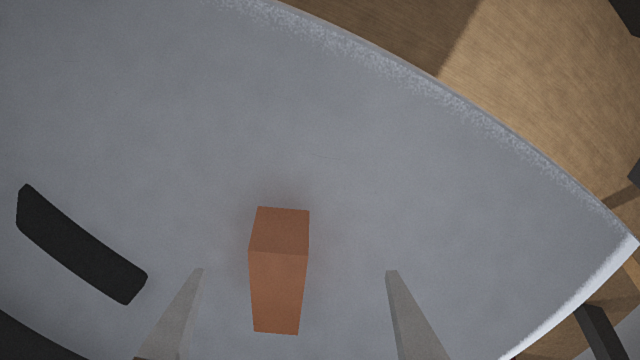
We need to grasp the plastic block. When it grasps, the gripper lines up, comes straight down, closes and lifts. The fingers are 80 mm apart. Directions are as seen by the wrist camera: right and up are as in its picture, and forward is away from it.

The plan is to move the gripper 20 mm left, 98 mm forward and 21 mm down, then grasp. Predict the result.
It's held firmly, and lifts cleanly.

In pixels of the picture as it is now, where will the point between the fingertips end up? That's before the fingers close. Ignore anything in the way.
(278, 262)

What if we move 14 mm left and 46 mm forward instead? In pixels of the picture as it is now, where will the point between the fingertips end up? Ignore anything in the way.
(276, 251)

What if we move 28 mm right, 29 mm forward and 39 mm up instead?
(352, 183)

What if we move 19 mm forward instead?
(297, 264)

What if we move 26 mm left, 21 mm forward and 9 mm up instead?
(245, 243)

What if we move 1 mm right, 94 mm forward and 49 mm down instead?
(306, 299)

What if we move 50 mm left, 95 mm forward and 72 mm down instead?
(242, 323)

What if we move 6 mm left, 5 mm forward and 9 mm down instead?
(282, 291)
